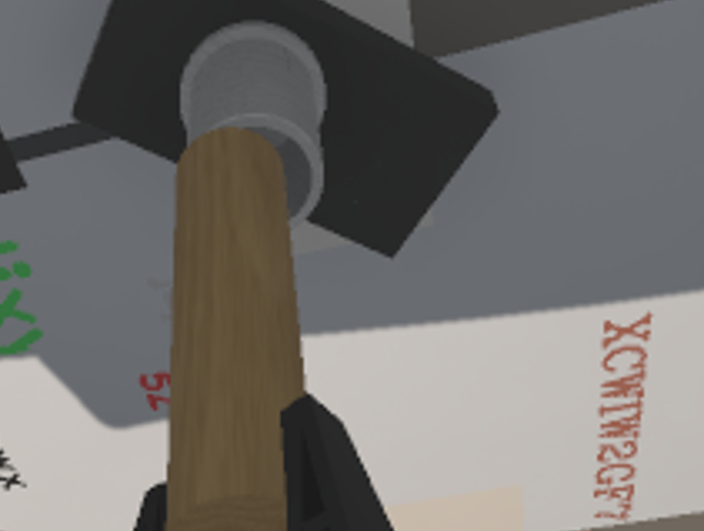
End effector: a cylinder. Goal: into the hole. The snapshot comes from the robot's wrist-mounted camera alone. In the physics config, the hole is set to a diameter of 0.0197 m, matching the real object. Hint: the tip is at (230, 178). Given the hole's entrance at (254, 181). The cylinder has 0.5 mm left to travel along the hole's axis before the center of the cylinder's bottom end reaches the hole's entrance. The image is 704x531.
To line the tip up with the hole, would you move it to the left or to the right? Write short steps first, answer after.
Tip at (230, 178), hole at (254, 181)
Gap along the axis ≈ 0.5 mm
Pushed straight in, it lands at (230, 176)
Its miss has a component of 24.2 px to the left
Scale that way ≈ 5.87 px/mm
Offset = 24.2 / 5.87 = 4.1 mm
=> right
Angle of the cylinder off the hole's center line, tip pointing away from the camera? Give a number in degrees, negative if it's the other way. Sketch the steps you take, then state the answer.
Tip at (230, 178)
50 mm back along its center line: (237, 387)
If it were straight, that would be at (228, 379)
The difference has a component of 8.2 px further from the camera
At about 5.47 px/mm, that's 8.2 / 5.47 = 1.5 mm
Its back end leans asin(1.5 / 50) = 2° that way, so its tip points nearer to the camera
=> -2
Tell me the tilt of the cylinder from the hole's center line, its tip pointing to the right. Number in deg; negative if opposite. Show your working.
Tip at (230, 178)
50 mm back along its center line: (237, 387)
If it were straight, that would be at (228, 379)
The difference has a component of 8.6 px to the right
At about 7.39 px/mm, that's 8.6 / 7.39 = 1.2 mm
Its back end leans asin(1.2 / 50) = 1° that way, so its tip points to the left
=> -1
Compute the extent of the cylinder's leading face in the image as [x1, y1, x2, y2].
[175, 127, 283, 224]
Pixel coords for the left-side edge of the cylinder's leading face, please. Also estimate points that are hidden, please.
(176, 179)
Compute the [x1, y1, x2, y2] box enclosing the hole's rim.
[196, 126, 311, 231]
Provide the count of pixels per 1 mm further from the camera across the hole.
5.3
